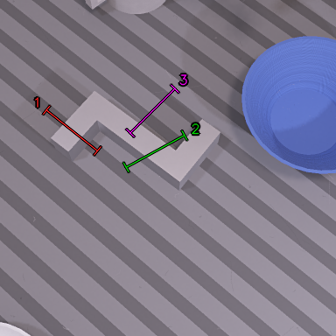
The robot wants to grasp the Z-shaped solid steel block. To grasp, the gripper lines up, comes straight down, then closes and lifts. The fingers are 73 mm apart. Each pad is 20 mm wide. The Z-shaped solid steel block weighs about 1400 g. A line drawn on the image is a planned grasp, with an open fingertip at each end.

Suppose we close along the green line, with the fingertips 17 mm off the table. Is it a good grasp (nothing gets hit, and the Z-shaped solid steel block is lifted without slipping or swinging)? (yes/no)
no
